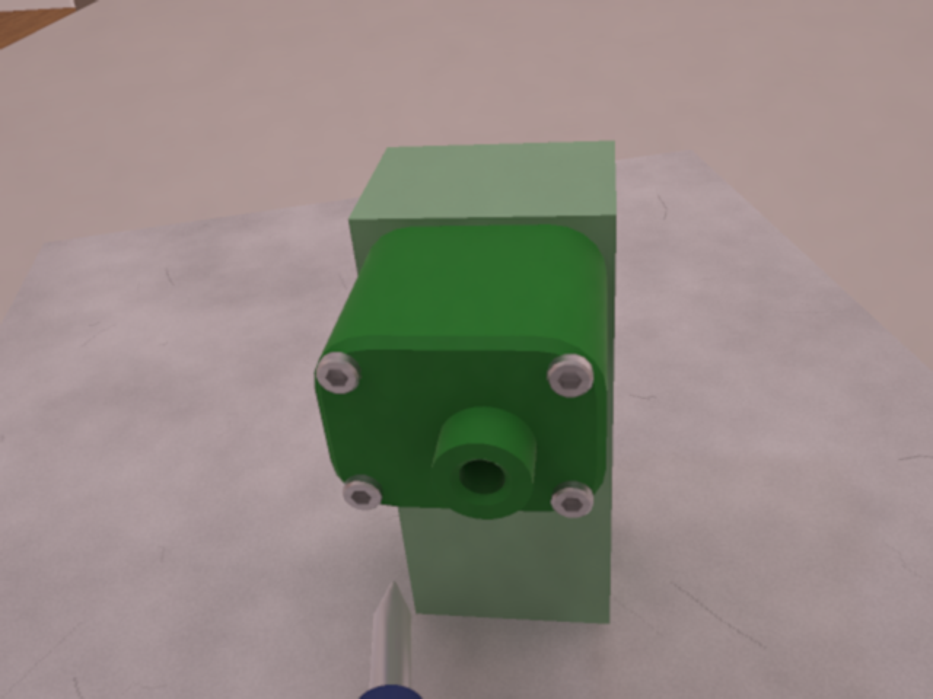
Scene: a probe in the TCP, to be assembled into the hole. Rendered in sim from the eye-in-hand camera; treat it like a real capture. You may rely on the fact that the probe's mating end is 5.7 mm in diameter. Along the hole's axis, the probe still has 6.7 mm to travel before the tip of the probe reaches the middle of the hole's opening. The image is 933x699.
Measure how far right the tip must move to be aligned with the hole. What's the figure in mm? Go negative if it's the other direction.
10
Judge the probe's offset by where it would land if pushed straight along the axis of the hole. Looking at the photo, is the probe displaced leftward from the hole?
Yes
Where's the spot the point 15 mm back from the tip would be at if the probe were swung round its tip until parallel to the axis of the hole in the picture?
[372, 664]
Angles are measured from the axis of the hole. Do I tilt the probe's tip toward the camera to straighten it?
Yes.
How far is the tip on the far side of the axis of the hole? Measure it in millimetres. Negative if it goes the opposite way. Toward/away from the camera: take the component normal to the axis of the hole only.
19
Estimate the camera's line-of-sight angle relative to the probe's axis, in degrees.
36
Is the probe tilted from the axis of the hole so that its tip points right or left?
Left
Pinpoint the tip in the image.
[393, 583]
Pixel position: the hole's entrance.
[481, 482]
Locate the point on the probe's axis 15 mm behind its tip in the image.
[391, 647]
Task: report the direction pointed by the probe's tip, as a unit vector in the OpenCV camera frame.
[-0.06, -0.36, 0.93]
